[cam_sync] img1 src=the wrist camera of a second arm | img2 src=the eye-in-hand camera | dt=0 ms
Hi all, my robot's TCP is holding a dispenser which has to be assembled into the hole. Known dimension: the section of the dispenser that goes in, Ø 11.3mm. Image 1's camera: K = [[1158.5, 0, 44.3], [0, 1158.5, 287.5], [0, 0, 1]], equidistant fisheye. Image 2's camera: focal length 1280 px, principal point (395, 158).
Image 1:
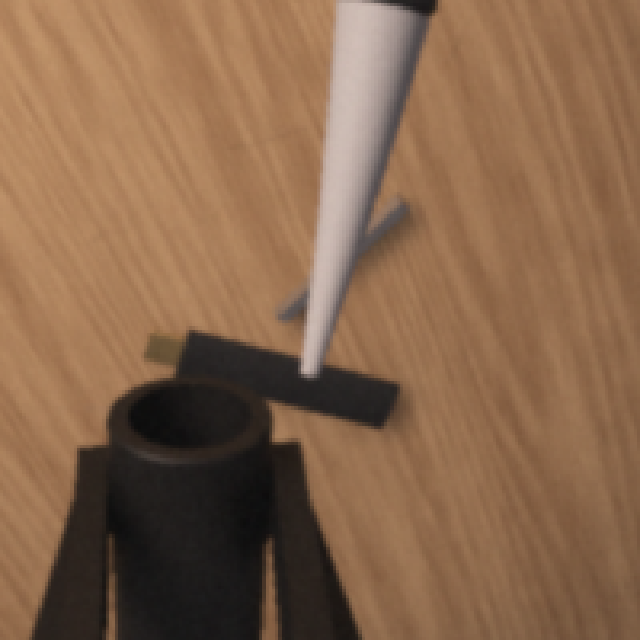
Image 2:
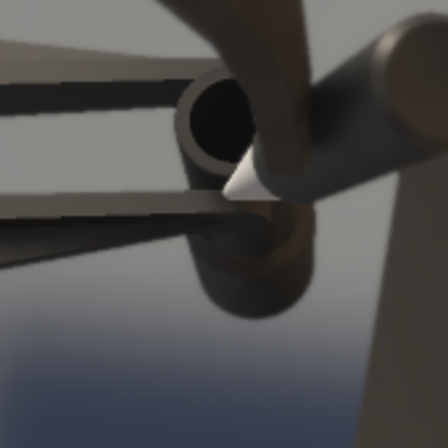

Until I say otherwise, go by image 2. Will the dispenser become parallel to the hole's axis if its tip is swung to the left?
no
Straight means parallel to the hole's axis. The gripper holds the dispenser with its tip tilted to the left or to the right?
The tip is tilted to the left.
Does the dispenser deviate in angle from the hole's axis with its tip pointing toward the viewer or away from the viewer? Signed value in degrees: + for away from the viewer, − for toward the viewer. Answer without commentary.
16
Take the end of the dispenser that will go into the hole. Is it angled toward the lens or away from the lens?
Away from the lens
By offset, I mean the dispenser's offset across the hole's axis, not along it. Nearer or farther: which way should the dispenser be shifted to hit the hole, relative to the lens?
Farther
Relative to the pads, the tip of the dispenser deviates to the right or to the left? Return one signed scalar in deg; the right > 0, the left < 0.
-18
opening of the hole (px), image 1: (189, 415)
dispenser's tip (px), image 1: (310, 373)
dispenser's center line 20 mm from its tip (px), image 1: (345, 210)
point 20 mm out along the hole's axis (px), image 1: (187, 264)
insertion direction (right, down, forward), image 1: [0.07, 0.91, 0.42]
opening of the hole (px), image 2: (236, 119)
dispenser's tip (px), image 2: (230, 192)
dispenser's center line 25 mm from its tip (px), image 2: (265, 173)
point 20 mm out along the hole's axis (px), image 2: (228, 68)
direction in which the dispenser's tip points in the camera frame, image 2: [-0.32, 0.13, 0.94]
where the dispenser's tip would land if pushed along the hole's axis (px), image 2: (232, 203)
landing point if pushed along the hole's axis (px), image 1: (308, 411)
